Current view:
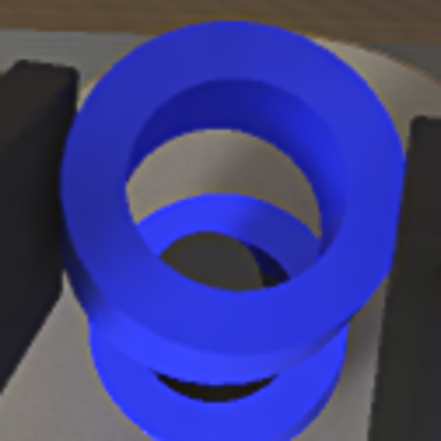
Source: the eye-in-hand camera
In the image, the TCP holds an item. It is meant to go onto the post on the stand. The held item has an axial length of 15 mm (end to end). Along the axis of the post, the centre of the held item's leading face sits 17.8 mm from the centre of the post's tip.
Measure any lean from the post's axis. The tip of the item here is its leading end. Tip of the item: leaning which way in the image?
Left
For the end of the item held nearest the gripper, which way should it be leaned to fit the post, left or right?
left
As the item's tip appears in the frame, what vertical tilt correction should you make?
Tip tilted up
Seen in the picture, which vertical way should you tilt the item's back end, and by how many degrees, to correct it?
Down, 3°
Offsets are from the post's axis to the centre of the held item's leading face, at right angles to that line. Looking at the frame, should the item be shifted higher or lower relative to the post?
Lower
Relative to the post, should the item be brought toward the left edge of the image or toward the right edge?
It should be brought toward the left edge.
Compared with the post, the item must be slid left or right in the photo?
Left
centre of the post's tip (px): [204, 286]
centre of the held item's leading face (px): [220, 226]
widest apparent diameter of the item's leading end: 319 px
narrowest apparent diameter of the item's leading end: 305 px
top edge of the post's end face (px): [207, 231]
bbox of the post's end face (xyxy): [148, 231, 261, 342]
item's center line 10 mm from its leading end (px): [232, 197]
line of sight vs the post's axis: 11°
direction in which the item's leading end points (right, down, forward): [-0.22, 0.32, 0.92]
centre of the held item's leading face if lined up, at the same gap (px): [190, 252]
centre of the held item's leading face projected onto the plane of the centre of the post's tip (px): [231, 262]
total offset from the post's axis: 4 mm
